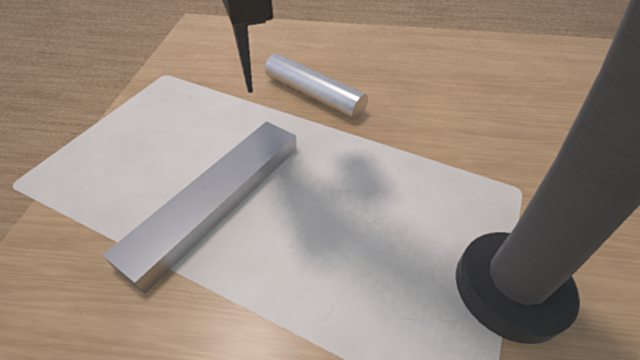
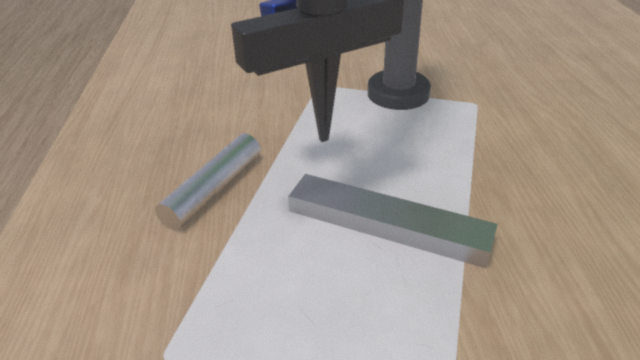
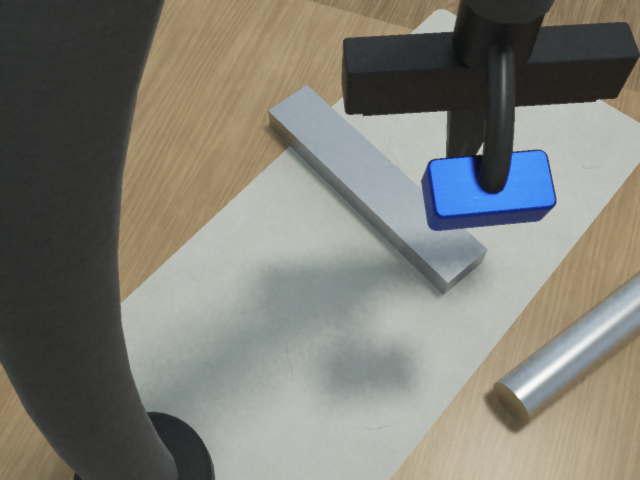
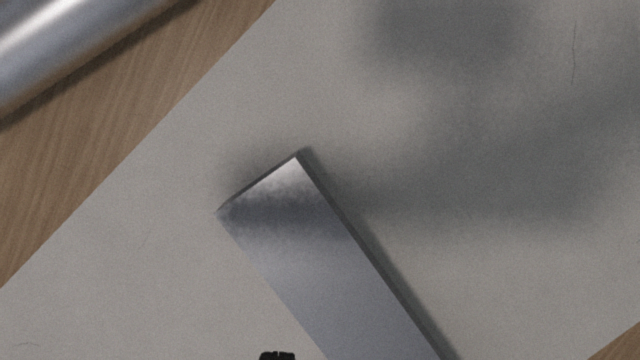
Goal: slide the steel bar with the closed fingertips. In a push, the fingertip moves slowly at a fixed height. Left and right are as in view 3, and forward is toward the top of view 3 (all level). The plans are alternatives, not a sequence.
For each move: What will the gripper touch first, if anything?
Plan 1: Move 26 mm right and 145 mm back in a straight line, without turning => Nothing
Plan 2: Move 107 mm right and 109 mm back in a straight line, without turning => Nothing
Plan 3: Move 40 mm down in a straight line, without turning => Nothing
